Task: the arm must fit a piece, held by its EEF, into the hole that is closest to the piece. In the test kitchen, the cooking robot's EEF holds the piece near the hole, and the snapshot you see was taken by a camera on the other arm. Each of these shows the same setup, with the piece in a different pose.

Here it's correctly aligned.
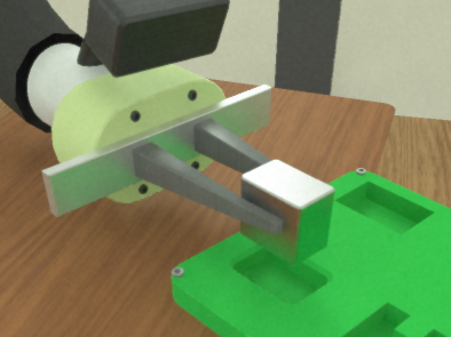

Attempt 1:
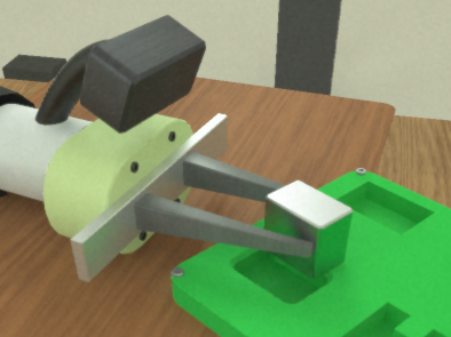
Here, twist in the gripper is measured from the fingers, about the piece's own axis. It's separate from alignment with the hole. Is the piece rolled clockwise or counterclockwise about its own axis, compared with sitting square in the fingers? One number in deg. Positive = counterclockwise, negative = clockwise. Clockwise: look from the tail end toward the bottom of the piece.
-21.8
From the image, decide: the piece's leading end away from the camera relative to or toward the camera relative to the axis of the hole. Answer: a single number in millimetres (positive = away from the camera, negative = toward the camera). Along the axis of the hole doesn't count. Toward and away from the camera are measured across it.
+12
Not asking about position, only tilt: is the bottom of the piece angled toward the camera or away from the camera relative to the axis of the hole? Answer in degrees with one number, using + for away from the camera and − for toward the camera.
0.0
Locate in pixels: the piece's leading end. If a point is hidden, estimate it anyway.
(303, 255)
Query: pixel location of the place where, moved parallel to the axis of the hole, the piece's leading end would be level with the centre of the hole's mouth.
(303, 255)

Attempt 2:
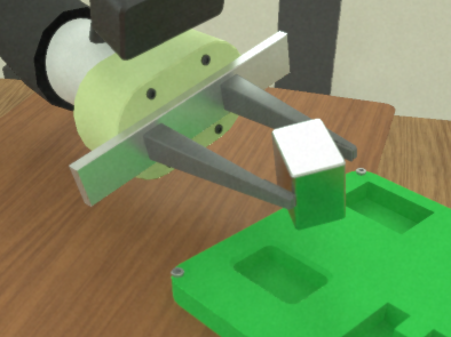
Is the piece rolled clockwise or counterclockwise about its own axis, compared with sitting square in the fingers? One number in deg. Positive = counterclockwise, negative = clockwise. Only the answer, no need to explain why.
-32.0
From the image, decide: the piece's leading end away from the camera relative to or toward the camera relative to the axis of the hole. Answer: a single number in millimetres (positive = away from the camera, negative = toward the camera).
+14
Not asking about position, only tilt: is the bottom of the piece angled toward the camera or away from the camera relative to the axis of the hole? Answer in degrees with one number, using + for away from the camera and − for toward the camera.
+8.5
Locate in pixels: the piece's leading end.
(310, 201)
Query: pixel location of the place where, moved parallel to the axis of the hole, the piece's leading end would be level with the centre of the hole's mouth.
(304, 253)

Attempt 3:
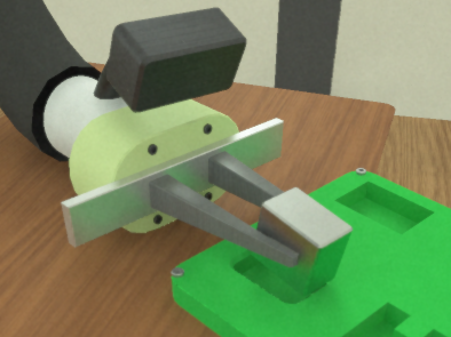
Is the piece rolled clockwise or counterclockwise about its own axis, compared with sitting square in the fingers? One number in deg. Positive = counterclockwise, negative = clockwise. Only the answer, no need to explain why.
+0.1
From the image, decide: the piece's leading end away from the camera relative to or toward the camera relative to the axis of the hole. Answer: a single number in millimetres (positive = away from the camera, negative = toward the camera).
-4
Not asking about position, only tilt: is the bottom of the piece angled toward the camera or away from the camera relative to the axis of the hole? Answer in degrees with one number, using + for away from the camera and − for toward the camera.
+4.0
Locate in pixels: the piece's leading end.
(292, 266)
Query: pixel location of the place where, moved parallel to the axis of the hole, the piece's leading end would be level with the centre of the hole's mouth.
(291, 275)
